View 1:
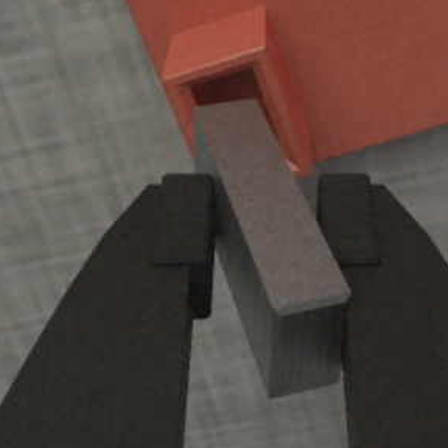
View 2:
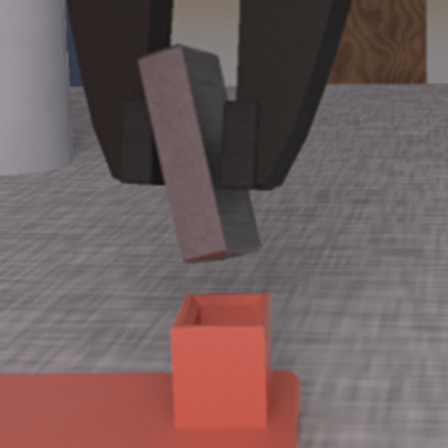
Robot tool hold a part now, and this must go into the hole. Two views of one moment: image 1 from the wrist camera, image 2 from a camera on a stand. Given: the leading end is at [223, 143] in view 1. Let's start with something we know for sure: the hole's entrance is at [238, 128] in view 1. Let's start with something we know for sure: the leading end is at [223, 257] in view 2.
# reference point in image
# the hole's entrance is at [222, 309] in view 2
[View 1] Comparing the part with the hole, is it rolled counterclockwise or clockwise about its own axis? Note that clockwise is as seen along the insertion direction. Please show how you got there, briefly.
Across its leading end, its midline runs from [197, 147] to [248, 139]
Matched to the hole, that would run from [199, 154] to [247, 133]
So it's rolled about 19° clockwise
Final answer: Clockwise
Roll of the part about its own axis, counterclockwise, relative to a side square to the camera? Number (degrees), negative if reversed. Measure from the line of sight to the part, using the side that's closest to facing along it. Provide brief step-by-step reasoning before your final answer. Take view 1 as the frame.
Across its leading end, its midline runs from [197, 147] to [248, 139]
Square to the camera, that would run from [199, 153] to [247, 133]
So it's rolled about 18° clockwise
Final answer: -18
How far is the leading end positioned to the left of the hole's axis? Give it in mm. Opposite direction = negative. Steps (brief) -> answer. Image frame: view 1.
Leading end at [223, 143], hole at [238, 128]
Gap along the axis ≈ 12.3 mm
Pushed straight in, it lands at [226, 111]
Its miss has a component of 14.0 px left
Scale that way ≈ 5.7 px/mm
Offset = 14.0 / 5.7 = 2.5 mm
Final answer: 2.5
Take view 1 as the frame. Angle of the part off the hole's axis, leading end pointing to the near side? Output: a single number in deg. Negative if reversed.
10
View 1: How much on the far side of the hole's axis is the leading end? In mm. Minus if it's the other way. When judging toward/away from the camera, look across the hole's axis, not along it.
-3.2
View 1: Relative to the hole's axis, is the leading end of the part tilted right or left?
Left
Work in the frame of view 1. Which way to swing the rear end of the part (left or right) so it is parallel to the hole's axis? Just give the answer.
Left
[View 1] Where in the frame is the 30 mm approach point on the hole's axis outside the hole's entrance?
[233, 219]
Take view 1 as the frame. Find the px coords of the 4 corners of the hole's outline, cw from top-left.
[188, 91], [252, 70], [287, 164], [226, 182]
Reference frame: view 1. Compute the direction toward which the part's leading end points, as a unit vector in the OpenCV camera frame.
[-0.29, -0.59, 0.76]
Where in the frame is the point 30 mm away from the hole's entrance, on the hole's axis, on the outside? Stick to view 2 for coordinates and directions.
[217, 169]
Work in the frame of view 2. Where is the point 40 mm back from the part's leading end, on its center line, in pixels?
[182, 70]
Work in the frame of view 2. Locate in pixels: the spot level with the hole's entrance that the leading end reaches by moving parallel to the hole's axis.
[225, 314]
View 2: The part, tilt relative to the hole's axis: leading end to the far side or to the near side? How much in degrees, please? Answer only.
Near side, 17°
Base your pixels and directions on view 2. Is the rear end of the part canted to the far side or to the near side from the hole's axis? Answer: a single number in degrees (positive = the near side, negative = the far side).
-17
